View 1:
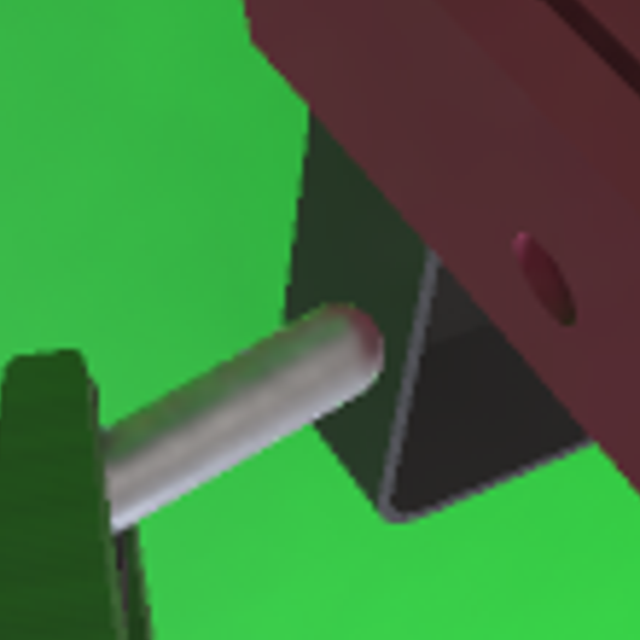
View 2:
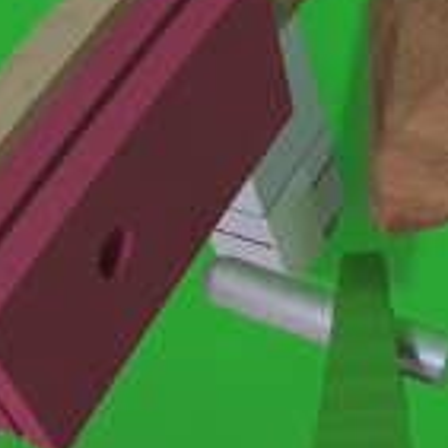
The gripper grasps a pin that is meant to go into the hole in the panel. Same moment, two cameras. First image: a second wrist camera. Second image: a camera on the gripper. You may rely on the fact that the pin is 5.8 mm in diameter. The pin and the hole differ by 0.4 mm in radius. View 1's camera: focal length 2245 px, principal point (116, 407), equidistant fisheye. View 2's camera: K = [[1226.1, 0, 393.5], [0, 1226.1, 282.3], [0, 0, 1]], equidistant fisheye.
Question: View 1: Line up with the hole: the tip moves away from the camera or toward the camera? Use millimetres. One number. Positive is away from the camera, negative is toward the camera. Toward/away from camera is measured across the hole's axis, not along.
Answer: -0.3
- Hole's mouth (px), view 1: (545, 279)
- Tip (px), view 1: (376, 329)
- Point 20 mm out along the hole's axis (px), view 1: (271, 437)
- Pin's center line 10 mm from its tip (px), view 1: (236, 408)
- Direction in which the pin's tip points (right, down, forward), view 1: [0.86, -0.49, 0.14]
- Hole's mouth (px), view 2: (115, 252)
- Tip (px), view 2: (205, 272)
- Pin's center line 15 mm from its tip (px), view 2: (319, 315)
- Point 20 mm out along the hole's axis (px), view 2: (261, 308)
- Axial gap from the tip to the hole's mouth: 11.0 mm
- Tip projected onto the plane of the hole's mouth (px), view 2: (128, 243)
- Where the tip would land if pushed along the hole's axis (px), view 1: (523, 245)
